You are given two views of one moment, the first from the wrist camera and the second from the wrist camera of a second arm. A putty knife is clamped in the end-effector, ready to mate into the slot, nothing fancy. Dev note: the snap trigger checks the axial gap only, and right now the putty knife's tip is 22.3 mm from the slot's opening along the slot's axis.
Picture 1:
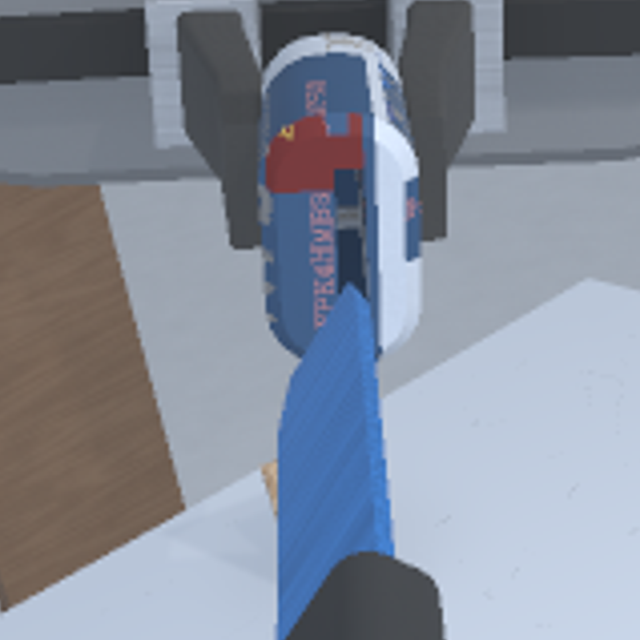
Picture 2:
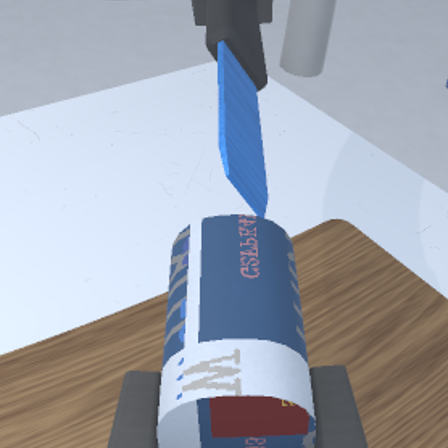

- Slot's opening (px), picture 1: [351, 241]
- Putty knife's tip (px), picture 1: [322, 332]
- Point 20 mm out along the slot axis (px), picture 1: [358, 316]
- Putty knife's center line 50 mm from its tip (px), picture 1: [333, 612]
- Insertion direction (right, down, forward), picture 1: [0.03, -0.42, 0.91]
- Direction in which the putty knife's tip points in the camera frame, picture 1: [0.03, -0.42, 0.91]
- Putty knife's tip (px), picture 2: [245, 197]
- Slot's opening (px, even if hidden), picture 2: [225, 280]
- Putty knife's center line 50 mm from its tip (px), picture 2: [237, 74]
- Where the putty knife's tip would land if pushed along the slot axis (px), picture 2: [250, 281]
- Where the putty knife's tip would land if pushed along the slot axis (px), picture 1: [318, 247]

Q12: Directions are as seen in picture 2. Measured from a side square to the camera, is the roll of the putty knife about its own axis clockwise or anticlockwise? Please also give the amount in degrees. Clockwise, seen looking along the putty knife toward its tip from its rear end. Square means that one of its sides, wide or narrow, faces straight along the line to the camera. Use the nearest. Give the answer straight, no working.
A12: Clockwise, 29°

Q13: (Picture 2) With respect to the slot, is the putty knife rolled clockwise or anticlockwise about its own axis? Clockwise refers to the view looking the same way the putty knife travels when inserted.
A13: Clockwise

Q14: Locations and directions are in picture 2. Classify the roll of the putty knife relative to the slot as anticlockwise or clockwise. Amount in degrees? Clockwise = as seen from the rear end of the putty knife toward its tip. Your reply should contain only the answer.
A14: Clockwise, 31°

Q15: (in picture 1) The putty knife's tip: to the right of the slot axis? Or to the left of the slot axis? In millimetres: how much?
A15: Left, 3.9 mm

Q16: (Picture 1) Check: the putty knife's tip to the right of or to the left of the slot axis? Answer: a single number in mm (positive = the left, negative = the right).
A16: 3.9
